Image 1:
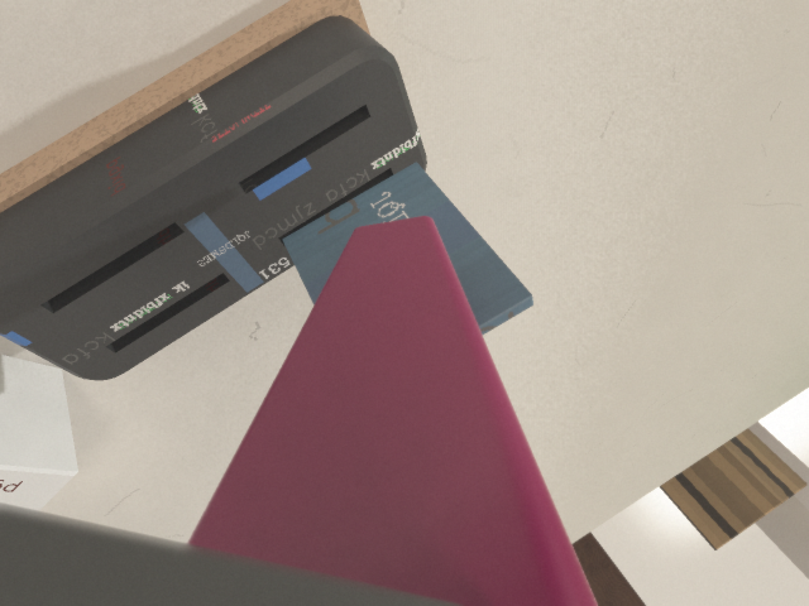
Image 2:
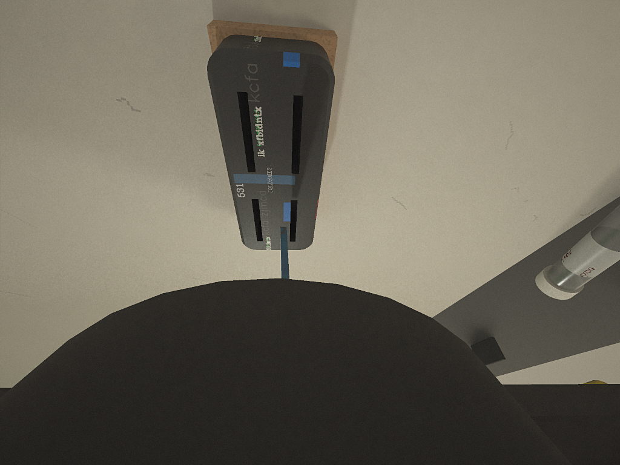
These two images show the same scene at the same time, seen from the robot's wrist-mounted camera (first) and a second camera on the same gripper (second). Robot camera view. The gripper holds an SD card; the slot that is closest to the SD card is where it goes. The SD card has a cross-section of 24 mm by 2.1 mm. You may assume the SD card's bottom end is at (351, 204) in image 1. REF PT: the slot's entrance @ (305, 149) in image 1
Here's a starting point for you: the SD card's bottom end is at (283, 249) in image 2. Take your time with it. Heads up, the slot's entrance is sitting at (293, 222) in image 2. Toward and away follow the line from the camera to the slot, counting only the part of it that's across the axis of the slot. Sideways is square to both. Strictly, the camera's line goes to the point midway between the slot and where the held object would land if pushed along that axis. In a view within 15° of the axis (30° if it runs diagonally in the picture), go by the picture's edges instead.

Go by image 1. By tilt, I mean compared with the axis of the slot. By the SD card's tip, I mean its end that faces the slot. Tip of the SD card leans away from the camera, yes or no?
Yes
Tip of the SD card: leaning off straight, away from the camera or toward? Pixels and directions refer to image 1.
Away
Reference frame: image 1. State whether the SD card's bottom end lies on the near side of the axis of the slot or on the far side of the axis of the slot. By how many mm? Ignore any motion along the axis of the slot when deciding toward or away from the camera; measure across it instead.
far side, 3.8 mm
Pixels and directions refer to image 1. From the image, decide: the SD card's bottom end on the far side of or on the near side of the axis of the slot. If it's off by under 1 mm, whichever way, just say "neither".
far side
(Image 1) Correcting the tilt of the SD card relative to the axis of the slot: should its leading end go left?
yes
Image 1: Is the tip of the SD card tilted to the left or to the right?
The tip is tilted to the right.
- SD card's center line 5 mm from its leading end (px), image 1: (363, 222)
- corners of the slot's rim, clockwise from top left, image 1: (237, 183), (365, 104), (370, 116), (245, 194)
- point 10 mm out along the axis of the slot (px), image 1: (330, 181)
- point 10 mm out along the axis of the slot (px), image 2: (293, 241)
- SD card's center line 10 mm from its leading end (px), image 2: (284, 271)
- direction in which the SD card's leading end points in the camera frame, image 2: [-0.10, -0.71, 0.69]
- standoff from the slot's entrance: 12.8 mm
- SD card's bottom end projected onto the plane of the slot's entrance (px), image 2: (284, 224)
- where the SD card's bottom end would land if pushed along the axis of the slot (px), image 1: (319, 162)
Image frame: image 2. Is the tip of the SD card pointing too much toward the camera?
No
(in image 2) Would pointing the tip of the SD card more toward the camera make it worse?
No
